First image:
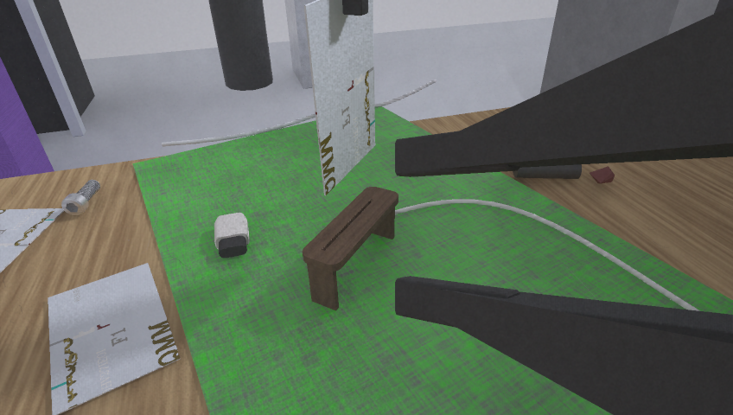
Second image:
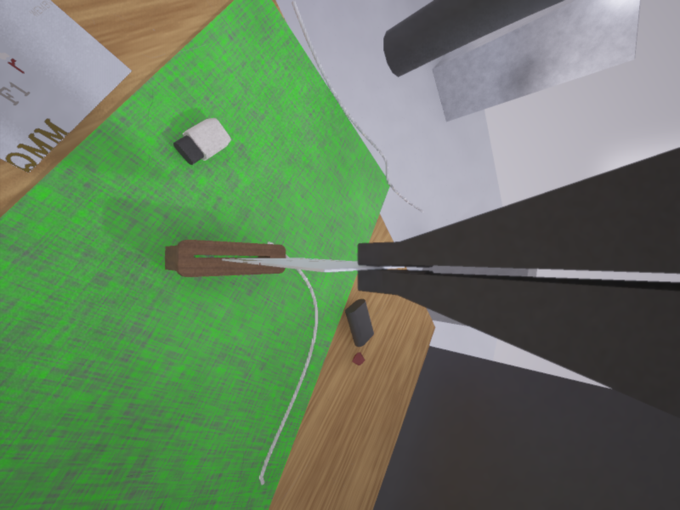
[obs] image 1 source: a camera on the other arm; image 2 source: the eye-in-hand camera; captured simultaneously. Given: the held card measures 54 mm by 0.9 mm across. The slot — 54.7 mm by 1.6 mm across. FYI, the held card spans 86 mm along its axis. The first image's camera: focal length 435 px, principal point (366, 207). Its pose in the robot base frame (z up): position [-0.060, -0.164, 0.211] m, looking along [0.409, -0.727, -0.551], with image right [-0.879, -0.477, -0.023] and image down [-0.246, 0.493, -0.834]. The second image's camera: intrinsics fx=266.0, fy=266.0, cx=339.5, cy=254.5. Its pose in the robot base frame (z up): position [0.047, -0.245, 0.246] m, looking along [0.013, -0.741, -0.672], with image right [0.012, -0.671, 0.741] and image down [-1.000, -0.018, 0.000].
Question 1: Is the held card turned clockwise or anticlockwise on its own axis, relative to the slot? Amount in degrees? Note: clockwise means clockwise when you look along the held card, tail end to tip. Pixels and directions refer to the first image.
1° anticlockwise

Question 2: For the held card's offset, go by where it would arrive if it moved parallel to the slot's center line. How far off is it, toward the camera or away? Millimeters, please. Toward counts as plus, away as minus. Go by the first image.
-2 mm

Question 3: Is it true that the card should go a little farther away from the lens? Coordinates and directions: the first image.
No

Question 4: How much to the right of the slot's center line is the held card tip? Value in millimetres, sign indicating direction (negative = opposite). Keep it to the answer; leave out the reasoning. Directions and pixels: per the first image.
3

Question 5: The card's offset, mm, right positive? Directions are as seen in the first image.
3 mm

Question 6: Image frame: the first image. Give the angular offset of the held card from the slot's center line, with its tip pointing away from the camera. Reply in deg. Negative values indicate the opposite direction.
4

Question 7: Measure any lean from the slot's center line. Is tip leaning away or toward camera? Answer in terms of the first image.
away
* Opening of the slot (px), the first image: (349, 222)
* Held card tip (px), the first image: (351, 168)
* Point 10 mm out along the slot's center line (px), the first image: (348, 208)
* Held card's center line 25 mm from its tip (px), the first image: (349, 125)
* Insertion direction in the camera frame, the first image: [0.02, 0.83, 0.55]
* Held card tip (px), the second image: (266, 259)
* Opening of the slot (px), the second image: (236, 256)
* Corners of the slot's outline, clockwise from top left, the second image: (195, 254), (269, 256), (269, 258), (195, 257)
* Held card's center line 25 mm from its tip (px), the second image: (289, 260)
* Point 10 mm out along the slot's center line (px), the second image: (243, 256)
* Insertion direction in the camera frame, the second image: [-0.74, 0.00, 0.67]
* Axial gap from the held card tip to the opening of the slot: 34 mm
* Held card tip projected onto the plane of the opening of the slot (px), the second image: (240, 258)
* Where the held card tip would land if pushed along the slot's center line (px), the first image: (354, 220)

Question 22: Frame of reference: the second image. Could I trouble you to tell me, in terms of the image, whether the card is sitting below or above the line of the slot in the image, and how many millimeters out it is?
Below, 1 mm
